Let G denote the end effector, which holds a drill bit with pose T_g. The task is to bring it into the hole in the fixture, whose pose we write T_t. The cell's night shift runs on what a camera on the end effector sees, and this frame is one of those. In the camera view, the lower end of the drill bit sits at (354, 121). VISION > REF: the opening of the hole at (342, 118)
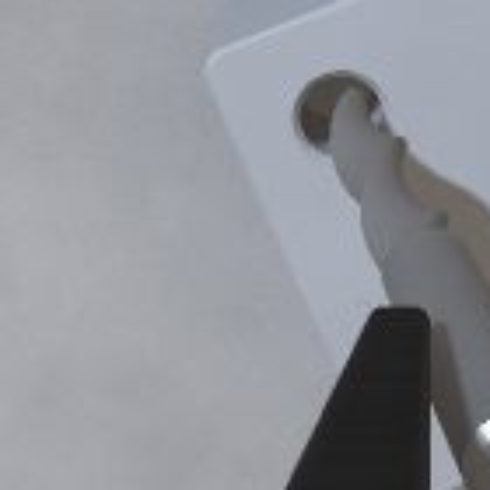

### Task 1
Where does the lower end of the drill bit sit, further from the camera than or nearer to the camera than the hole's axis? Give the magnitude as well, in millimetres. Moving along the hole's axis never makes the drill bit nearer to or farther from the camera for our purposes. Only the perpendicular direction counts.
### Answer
0 mm
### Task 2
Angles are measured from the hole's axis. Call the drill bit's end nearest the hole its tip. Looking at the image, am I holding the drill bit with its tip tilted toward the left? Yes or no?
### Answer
Yes
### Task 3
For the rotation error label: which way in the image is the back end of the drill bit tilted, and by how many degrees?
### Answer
Right, 5°
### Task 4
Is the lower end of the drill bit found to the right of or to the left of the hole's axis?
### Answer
Right
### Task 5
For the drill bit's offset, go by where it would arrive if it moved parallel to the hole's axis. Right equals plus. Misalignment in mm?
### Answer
2 mm
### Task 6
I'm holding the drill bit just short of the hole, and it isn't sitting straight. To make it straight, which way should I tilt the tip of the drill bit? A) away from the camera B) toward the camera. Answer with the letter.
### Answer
A
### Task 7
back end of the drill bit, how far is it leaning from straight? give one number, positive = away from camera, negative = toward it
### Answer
+4°
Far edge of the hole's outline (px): (350, 158)
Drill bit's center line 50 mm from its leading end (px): (426, 268)
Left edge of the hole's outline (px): (300, 127)
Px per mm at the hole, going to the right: 7.1
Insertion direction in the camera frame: [-0.11, -0.25, 0.96]
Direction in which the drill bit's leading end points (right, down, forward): [-0.21, -0.31, 0.93]
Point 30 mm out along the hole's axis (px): (353, 183)
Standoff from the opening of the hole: 4 mm
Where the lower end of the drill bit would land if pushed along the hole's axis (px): (353, 113)
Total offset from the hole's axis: 2 mm
